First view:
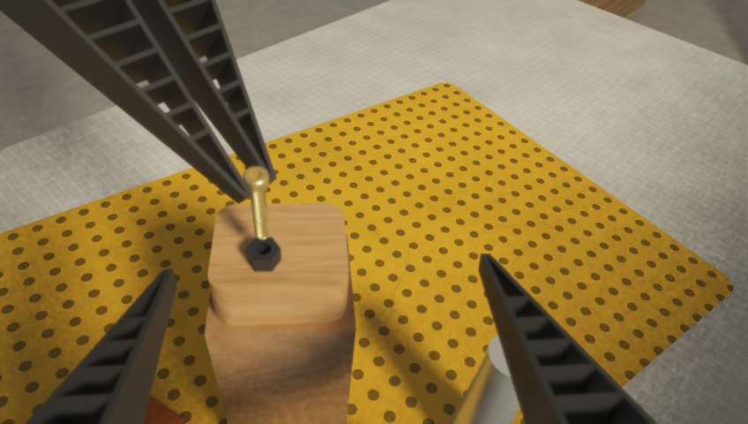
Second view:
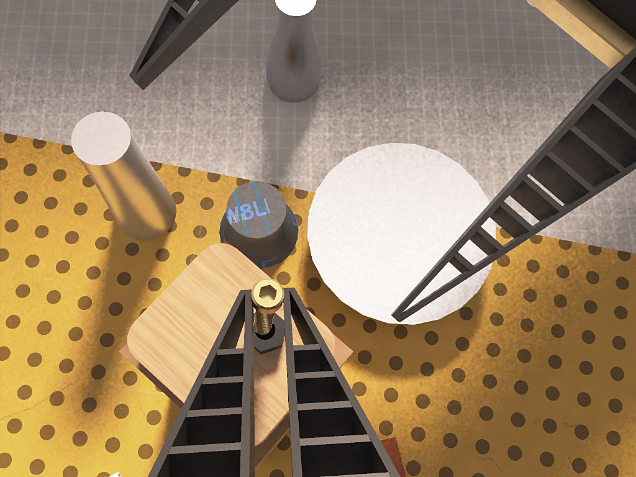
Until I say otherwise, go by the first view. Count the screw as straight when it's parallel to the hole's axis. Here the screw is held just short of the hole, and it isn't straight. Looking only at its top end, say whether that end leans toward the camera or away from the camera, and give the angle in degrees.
Toward the camera, 6.6°
